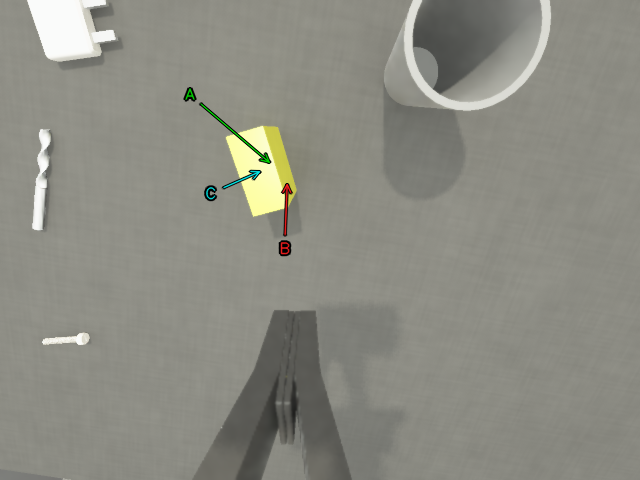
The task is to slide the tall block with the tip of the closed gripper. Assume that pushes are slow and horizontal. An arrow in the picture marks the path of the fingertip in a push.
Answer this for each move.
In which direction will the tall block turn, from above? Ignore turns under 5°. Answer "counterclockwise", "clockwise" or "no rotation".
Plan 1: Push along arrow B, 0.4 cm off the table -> counterclockwise
